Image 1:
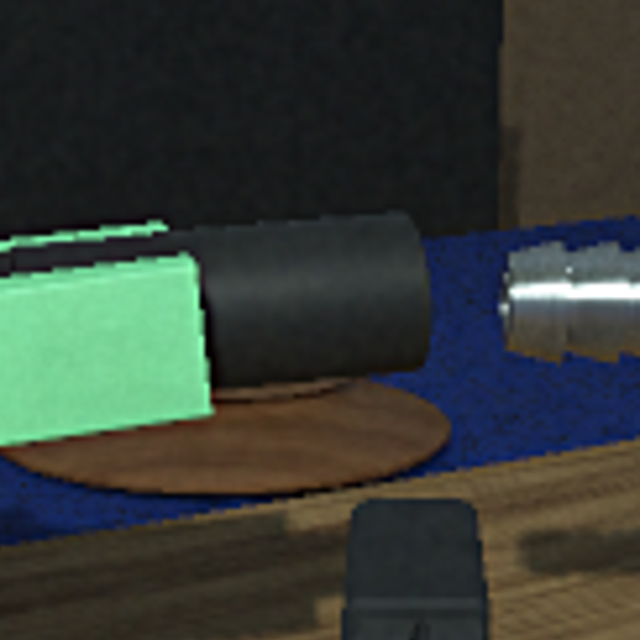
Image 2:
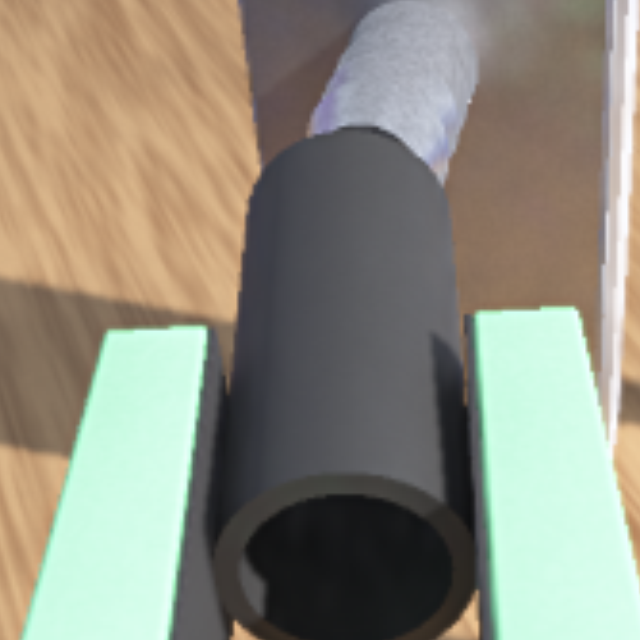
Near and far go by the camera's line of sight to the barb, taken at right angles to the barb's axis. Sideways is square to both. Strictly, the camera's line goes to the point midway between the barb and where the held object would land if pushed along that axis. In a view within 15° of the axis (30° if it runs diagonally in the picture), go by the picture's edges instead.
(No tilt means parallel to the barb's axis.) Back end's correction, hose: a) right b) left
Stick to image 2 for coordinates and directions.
b
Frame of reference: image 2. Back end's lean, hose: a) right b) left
a
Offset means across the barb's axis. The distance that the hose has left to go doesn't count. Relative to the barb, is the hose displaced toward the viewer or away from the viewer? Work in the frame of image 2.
Toward the viewer
